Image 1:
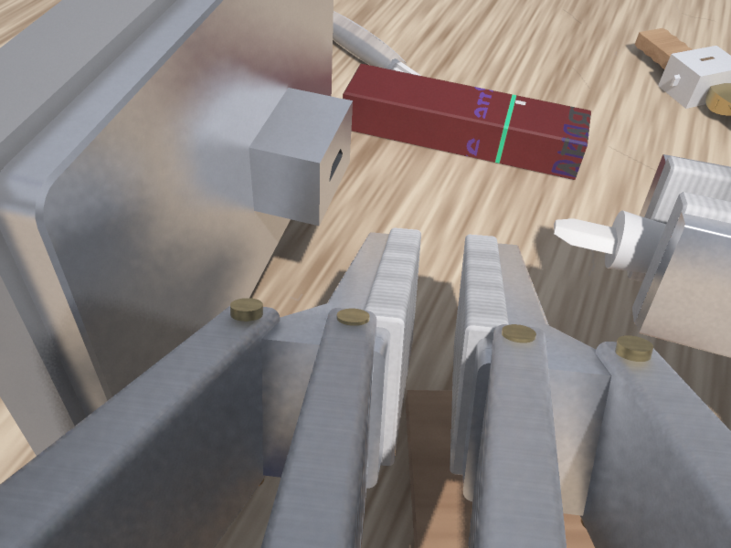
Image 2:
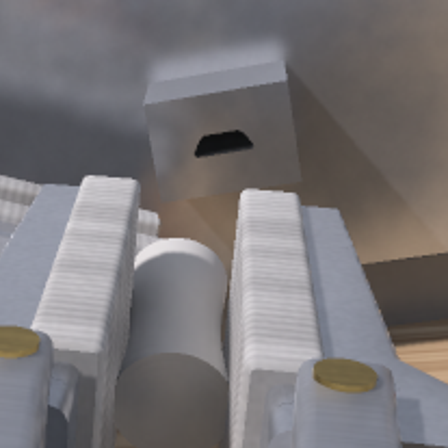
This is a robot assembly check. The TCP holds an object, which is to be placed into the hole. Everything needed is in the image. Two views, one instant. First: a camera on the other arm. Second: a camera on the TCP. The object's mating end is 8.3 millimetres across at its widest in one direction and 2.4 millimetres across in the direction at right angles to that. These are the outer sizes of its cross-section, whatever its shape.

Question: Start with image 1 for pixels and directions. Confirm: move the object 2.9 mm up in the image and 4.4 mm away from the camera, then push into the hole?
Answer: Not yet. Twist the object 14 degrees counterclockwise, as seen from its rear end. Then make that move, and push it straight in.
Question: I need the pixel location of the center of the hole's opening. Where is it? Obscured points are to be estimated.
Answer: (336, 162)
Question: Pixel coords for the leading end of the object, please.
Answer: (554, 225)
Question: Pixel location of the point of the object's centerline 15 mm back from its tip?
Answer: (633, 243)
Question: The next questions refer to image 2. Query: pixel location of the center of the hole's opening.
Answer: (222, 143)
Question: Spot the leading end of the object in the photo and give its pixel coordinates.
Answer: (178, 247)
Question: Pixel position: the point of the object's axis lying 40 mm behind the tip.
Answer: (172, 401)
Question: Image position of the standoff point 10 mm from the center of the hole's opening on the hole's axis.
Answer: (222, 161)
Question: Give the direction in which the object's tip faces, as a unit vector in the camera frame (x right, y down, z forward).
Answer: [0.11, -0.38, 0.92]
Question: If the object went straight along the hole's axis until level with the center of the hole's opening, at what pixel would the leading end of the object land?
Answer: (189, 144)
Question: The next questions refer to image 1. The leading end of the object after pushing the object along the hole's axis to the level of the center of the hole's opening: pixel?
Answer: (328, 175)
